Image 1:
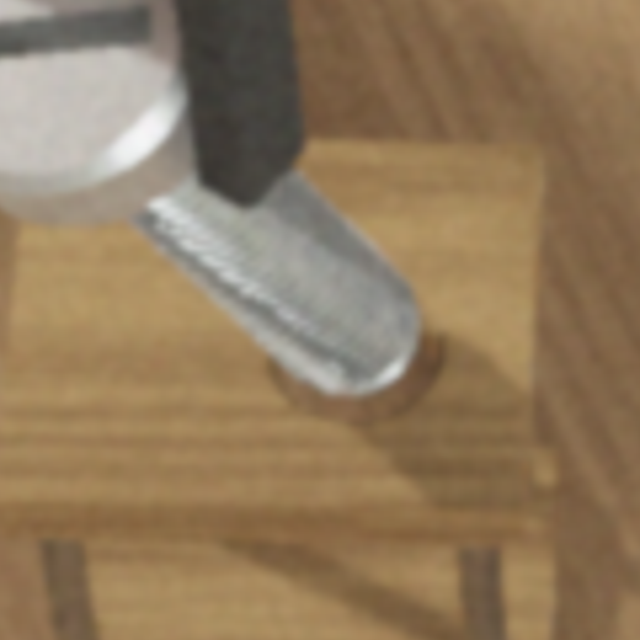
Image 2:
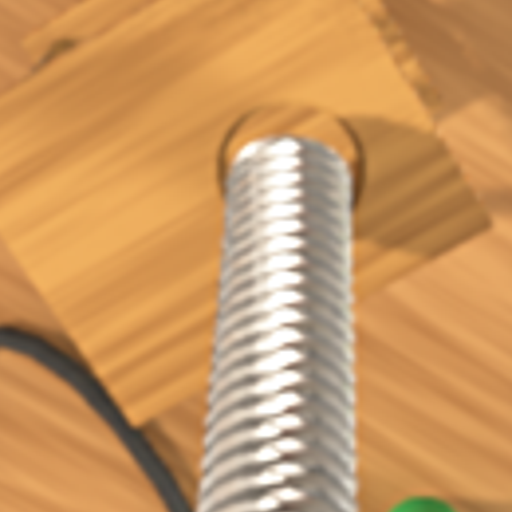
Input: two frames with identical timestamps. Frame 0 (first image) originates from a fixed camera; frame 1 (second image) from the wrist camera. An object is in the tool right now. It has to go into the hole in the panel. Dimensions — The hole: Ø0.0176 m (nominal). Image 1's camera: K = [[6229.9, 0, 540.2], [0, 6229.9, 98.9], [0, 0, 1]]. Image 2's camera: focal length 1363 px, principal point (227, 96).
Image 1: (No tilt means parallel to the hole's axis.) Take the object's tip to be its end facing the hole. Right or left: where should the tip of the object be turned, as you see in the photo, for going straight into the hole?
left
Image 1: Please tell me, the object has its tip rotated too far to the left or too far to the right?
Too far to the right.
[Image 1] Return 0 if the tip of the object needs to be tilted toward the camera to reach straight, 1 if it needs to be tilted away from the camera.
0
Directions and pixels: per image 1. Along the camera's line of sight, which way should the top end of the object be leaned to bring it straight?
Away from the camera
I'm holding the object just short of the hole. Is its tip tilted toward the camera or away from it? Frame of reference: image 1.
Away from the camera.
